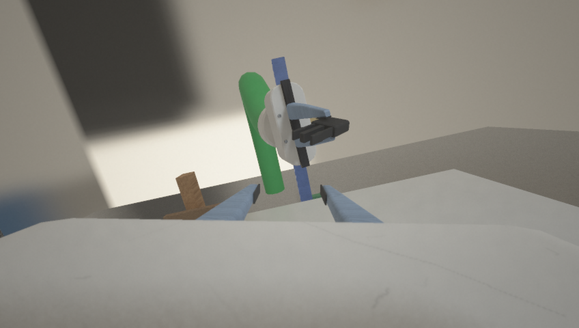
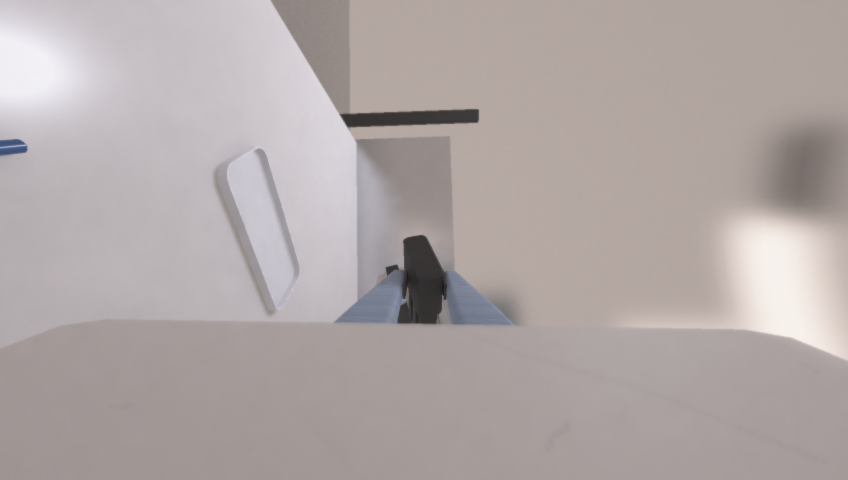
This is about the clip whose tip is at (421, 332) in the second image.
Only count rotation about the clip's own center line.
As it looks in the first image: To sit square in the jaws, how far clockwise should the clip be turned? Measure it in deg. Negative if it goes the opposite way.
-17

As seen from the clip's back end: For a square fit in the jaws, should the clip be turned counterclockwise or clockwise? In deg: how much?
clockwise, 17 deg

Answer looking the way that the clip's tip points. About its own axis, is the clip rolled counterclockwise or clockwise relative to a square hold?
counterclockwise

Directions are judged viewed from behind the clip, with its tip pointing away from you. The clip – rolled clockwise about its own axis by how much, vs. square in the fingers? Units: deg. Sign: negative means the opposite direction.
-17
